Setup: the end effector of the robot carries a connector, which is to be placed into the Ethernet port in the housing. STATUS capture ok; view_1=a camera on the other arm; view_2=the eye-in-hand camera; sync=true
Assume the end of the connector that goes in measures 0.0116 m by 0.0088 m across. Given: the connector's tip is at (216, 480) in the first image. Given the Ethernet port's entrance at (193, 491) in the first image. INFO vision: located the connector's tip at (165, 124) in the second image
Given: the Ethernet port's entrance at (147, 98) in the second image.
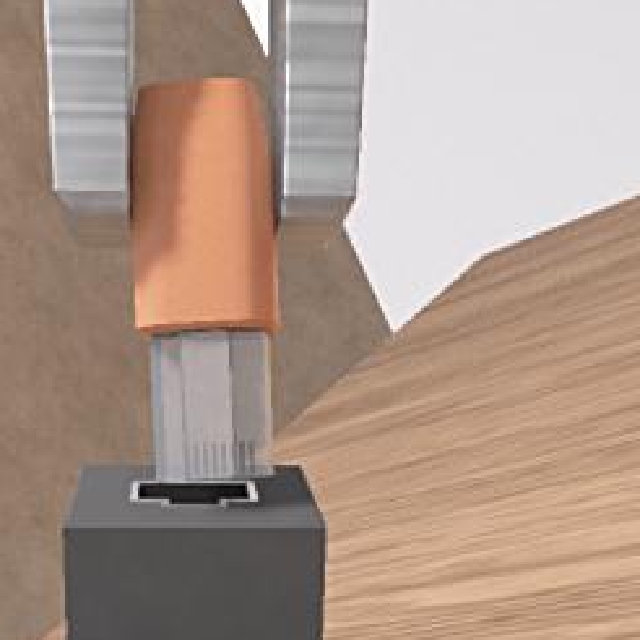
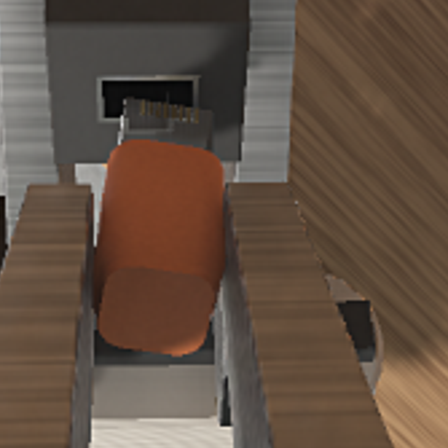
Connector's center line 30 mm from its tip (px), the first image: (203, 186)
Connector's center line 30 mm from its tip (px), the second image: (158, 260)
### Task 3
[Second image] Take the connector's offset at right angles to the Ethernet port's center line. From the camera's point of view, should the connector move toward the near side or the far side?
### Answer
Toward the near side.
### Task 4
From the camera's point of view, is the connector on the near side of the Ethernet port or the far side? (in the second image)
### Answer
The far side.
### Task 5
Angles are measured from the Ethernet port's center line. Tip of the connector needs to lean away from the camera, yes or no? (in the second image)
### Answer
No
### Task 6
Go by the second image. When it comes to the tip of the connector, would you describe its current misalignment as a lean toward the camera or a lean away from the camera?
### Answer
Away
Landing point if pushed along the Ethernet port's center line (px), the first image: (216, 498)
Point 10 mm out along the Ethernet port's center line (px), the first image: (193, 398)
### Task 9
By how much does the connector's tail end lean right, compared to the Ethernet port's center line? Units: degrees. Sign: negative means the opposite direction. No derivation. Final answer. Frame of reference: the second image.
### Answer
-2
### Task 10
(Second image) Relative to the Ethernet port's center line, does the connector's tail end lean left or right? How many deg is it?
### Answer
Left, 2 degrees
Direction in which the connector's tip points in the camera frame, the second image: [-0.01, -0.51, 0.86]
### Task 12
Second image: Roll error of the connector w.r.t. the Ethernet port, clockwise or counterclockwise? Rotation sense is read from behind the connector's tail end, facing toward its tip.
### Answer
Clockwise
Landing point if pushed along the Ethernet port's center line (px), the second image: (165, 114)
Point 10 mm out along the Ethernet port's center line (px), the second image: (148, 153)
